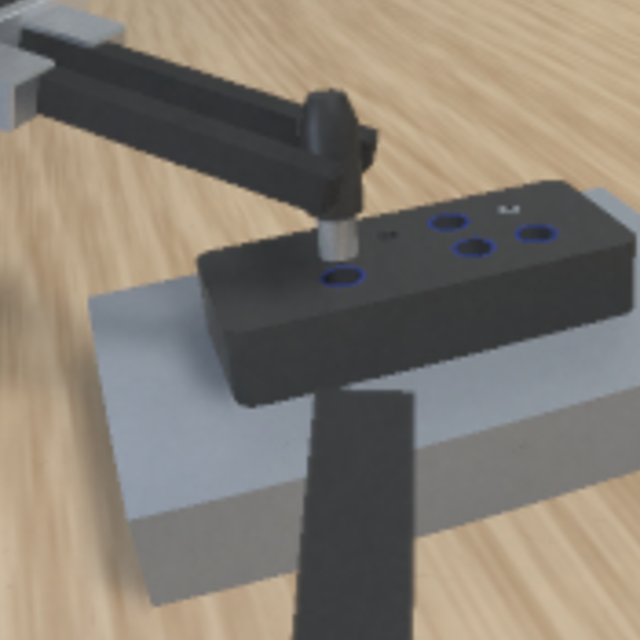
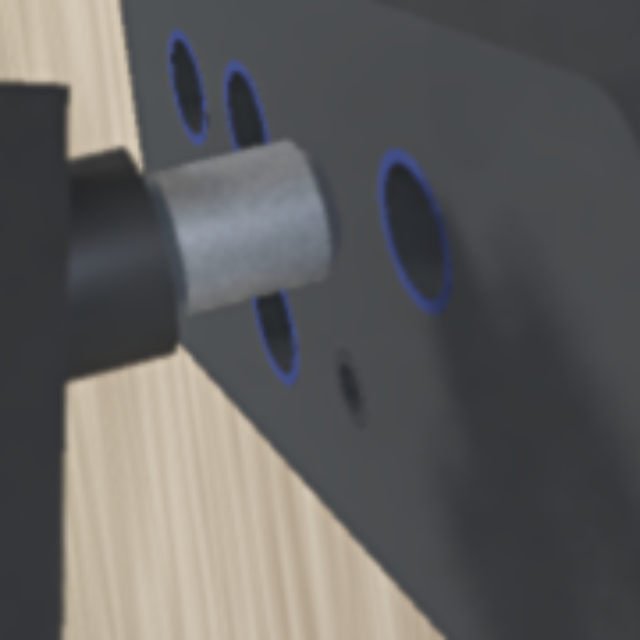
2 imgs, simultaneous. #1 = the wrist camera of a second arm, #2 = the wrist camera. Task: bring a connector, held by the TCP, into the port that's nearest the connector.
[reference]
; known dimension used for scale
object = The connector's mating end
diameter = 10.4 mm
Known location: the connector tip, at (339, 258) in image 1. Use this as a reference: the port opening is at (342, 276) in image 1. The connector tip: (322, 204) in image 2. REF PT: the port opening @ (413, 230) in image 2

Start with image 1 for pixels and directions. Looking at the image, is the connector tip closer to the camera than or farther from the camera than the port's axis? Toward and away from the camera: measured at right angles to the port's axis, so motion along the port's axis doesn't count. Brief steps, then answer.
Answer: Image 1: leading end at (339, 258), port at (342, 276)
Image 2: leading end at (322, 204), port at (413, 230)
Let g be the gap along the axis, d the offset away from image 1's camera, and s the offset to the right in image 1
s ≈ -0.3 mm
In image 1 it looks 4.8 mm out along the axis: 0.89 g + 0.45 d = 4.8
In image 2 it looks -3.3 mm across the axis (down is positive): 0.84 d - 0.55 s = -3.3
Solving: g = 7.5 mm, d = -4.1 mm
So: Closer

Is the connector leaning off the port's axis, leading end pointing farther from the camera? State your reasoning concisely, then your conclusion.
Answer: If it were straight, the connector would be seen about 64° from end-on
It's seen about 67° from end-on
Its rear end leans 67 - 64 = 3° farther from the camera, so its leading end points closer to the camera
So: No
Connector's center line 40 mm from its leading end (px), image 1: (327, 113)
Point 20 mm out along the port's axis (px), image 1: (335, 209)
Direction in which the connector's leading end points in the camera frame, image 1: [0.06, 0.92, 0.38]
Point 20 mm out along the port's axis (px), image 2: (167, 286)
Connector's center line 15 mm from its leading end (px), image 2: (133, 252)
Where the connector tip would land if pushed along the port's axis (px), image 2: (413, 184)
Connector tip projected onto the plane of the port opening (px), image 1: (342, 283)

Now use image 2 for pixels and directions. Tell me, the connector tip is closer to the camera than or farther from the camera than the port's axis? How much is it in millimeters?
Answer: Closer, 2.5 mm

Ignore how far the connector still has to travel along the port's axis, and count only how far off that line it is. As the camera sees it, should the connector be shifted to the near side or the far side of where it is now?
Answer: the far side

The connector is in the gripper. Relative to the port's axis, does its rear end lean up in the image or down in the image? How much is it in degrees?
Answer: Down, 2°

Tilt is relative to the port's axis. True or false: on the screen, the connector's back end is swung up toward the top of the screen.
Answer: False
